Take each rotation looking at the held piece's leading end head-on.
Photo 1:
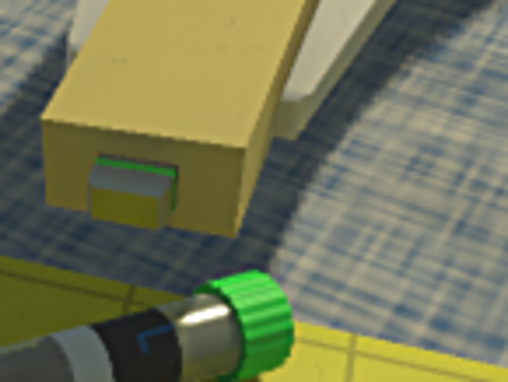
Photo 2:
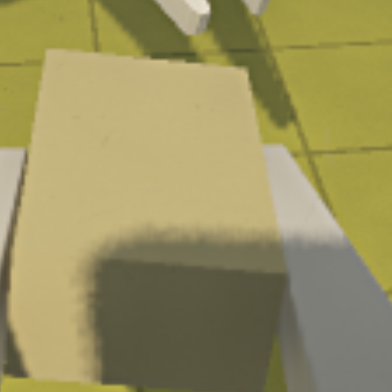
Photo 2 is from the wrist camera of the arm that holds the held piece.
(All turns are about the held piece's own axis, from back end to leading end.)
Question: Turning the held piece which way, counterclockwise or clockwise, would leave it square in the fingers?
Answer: clockwise

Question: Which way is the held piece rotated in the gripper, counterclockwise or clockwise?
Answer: counterclockwise
